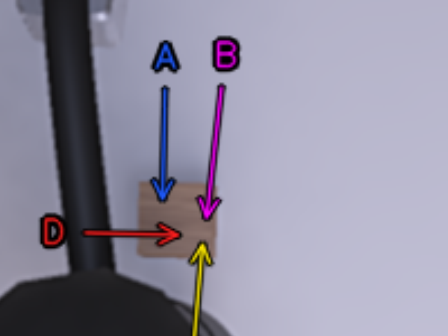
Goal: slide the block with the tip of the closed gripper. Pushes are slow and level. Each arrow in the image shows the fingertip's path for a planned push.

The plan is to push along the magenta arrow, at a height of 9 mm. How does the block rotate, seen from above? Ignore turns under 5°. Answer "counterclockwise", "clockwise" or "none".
clockwise
